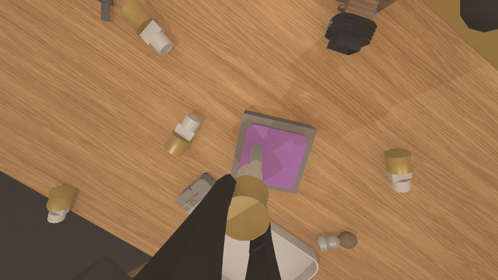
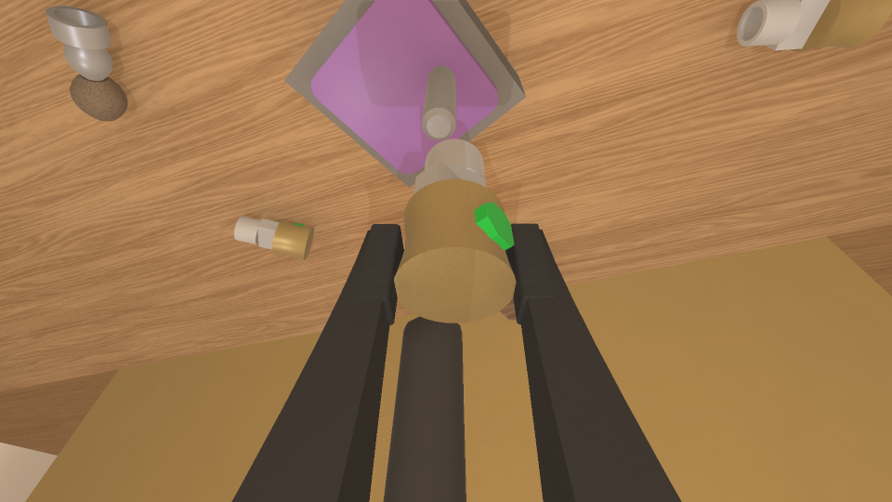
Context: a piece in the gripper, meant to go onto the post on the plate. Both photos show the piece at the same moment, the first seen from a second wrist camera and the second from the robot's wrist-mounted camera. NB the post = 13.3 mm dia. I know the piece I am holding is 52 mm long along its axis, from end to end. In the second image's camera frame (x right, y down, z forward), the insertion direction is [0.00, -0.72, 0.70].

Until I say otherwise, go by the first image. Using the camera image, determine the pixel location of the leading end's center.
(250, 175)
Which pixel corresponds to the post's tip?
(255, 167)
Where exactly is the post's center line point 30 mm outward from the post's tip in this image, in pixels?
(253, 183)
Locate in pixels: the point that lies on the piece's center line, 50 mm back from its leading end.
(243, 216)
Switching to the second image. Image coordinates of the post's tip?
(438, 126)
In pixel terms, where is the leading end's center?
(454, 165)
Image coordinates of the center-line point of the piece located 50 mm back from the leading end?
(454, 282)
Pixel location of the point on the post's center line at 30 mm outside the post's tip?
(435, 170)
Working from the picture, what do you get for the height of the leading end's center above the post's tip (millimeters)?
26 mm
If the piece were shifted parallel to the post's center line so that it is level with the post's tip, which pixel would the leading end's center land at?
(454, 128)
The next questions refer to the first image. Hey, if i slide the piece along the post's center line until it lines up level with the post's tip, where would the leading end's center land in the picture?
(252, 162)
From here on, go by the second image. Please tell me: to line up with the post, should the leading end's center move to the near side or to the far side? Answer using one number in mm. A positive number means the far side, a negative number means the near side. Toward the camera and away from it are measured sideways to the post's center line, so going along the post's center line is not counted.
0
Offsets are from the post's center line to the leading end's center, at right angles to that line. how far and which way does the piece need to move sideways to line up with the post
6 mm left
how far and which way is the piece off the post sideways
6 mm right
